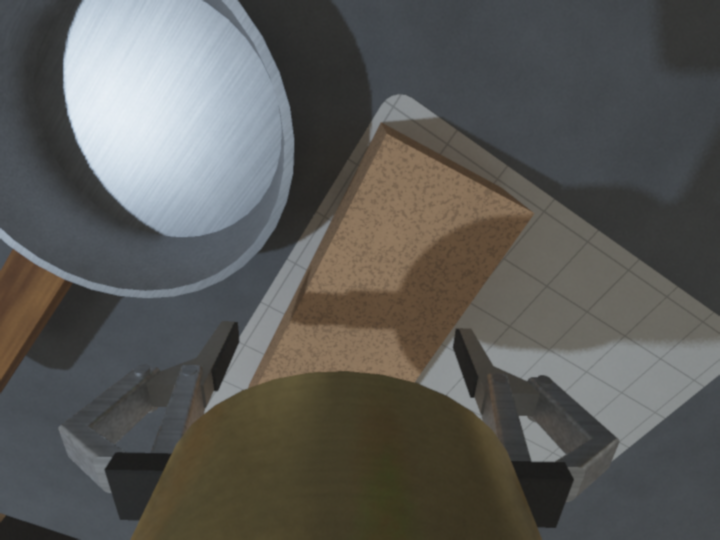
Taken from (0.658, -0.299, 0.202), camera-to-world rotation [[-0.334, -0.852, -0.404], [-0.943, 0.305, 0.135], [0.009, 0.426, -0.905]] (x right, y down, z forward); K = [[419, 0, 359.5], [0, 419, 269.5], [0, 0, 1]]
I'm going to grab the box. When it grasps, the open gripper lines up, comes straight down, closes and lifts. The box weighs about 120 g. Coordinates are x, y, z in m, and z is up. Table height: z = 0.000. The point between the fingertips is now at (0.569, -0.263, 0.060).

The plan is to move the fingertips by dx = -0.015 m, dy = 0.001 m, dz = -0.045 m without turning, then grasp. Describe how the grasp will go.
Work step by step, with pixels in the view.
Open fingertips: (272, 307) and (440, 312)
Their height above the table: 0.015 m
Way in: clear.
The fingers overlap it by 0.026 m from their tips.
Width at the pads: 0.077 m
Once gripped, the pads press on it about 25° from head-on.
Weight: about 120 g
Center of mass: (362, 316), 0.001 m horizontally from the middle of where it's gripped
The pads can hold that.
Answer: It's held firmly, and lifts cleanly.

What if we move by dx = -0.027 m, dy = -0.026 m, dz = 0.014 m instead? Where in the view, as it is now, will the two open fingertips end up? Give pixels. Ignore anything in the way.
(320, 386) and (540, 392)

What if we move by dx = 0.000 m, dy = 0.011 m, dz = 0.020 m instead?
(197, 371) and (436, 377)

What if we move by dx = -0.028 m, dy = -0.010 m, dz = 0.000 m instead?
(288, 376) and (491, 381)

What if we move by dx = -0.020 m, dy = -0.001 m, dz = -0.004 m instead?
(265, 362) and (466, 368)

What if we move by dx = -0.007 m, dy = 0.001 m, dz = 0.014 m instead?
(235, 366) and (464, 372)

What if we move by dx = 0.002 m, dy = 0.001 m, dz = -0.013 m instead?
(241, 312) and (443, 318)

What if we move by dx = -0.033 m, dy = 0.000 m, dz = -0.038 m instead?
(286, 340) and (453, 345)

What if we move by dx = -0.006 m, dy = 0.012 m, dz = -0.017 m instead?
(230, 327) and (423, 333)
